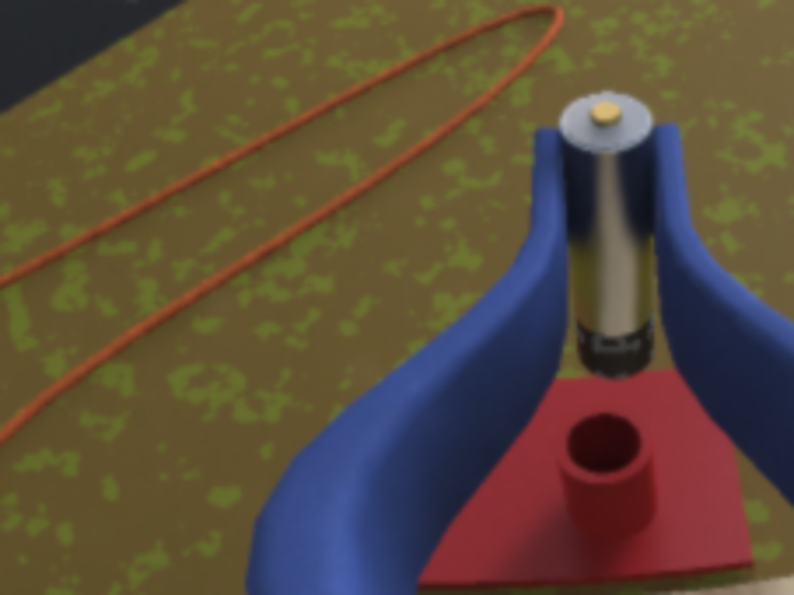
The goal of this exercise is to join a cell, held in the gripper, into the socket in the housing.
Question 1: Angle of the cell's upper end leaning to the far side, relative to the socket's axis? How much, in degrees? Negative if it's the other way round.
0
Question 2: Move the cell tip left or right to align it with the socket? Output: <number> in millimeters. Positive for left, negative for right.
3.4
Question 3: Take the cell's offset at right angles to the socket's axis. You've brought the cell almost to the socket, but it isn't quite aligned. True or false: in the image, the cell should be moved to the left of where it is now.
True
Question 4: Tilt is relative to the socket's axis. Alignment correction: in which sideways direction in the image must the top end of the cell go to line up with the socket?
Left
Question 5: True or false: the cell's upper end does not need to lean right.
true
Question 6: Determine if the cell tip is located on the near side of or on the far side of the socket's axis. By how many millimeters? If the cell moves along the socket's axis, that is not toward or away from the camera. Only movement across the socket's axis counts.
Far side, 3.9 mm
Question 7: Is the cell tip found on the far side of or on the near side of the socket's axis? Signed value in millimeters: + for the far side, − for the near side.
3.9
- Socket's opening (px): (603, 443)
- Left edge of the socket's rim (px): (565, 447)
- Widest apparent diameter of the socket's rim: 76 px
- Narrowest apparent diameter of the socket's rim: 60 px
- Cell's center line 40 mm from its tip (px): (607, 145)
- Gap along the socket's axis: 18.0 mm
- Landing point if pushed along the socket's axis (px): (623, 419)
